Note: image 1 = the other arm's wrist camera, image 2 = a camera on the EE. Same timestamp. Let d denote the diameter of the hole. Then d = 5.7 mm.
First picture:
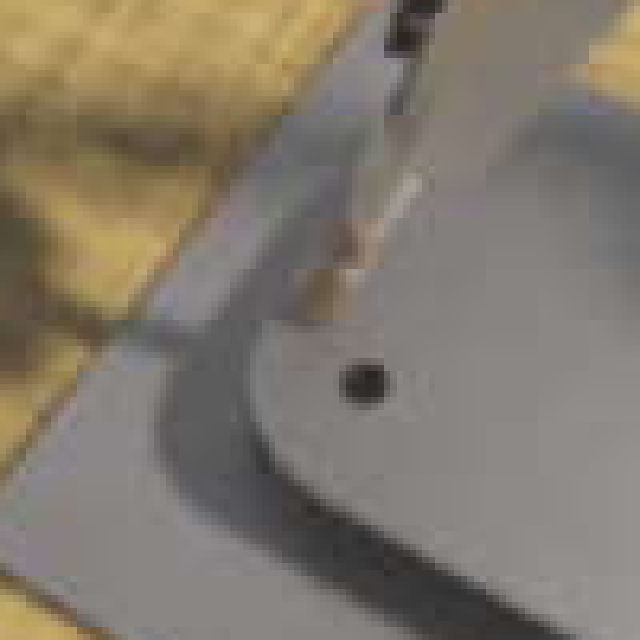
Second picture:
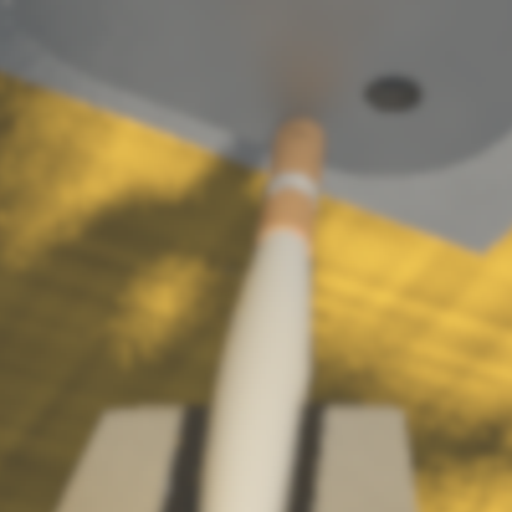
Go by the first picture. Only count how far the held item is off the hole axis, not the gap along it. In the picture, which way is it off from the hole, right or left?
left
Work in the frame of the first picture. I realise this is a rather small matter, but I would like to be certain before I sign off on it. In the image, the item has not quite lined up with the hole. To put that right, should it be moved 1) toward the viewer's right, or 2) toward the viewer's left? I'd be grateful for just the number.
1
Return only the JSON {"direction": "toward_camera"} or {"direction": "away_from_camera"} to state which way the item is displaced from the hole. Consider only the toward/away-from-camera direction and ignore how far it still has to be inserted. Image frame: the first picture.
{"direction": "away_from_camera"}
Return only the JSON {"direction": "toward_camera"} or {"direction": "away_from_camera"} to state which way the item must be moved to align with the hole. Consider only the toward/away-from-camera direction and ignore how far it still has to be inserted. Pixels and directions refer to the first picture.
{"direction": "toward_camera"}
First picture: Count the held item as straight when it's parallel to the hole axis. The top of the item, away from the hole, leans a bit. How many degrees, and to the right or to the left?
19° to the right
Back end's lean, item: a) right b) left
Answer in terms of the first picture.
a
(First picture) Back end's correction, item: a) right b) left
b
